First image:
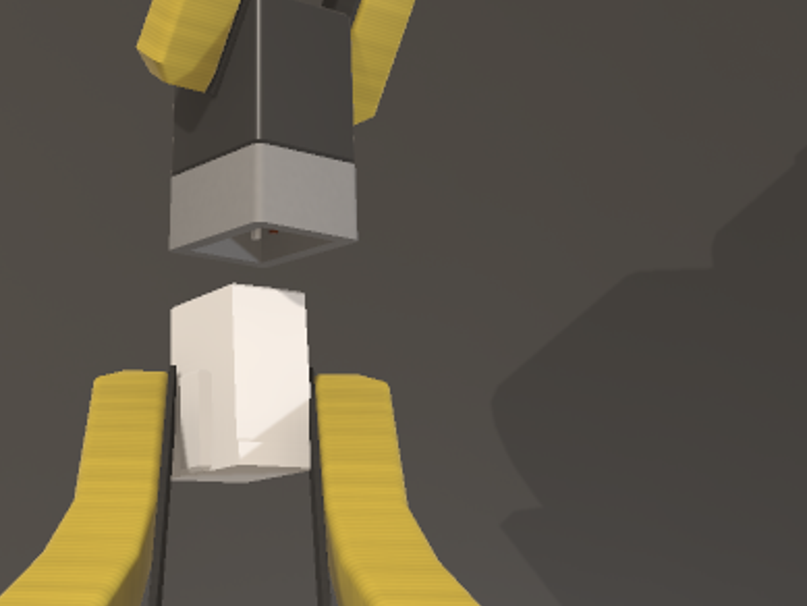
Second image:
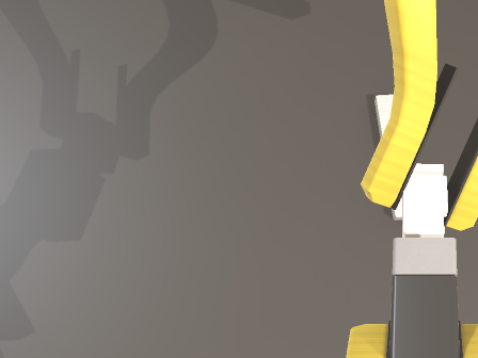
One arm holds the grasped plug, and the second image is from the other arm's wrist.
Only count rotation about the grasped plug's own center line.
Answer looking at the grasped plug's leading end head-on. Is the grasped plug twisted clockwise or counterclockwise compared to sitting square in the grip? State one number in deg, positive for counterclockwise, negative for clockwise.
32
